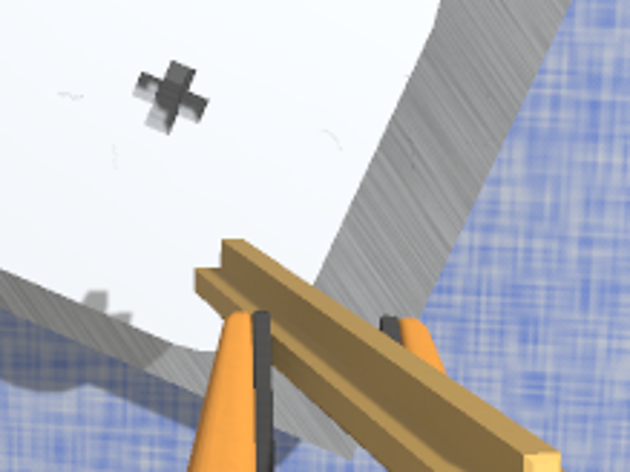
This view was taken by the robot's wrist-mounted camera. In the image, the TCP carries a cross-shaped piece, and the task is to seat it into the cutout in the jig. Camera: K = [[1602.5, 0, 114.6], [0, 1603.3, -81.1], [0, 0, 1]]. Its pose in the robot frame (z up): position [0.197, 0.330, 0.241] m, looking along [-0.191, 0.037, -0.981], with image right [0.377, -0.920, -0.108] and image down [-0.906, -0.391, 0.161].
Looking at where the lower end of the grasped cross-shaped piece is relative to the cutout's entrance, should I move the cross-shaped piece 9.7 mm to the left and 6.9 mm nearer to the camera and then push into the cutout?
No. Tilt the cross-shaped piece's tail end 14 degrees to the left and 14 degrees further from the camera, pivoting on its tip. Twist it 22 degrees clockwise, as seen from its tail end. Then make that move, and push it straight in.

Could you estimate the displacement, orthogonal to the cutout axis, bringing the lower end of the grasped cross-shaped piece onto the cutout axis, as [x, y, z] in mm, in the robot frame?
[4.6, 11.0, 0.0]

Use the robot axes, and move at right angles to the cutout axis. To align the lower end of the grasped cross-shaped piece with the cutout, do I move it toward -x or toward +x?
+x

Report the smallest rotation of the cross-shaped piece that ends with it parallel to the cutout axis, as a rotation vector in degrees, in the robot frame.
[-11, -16, 0]

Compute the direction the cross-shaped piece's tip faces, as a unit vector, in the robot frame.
[-0.28, 0.19, -0.94]

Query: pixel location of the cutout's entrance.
(170, 97)

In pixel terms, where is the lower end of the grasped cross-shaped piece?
(230, 277)

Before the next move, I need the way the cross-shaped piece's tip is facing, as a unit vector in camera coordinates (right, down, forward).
[-0.17, 0.03, 0.98]

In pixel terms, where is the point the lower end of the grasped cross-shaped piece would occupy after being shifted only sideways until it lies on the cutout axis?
(144, 191)

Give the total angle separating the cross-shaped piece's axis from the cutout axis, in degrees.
20 degrees
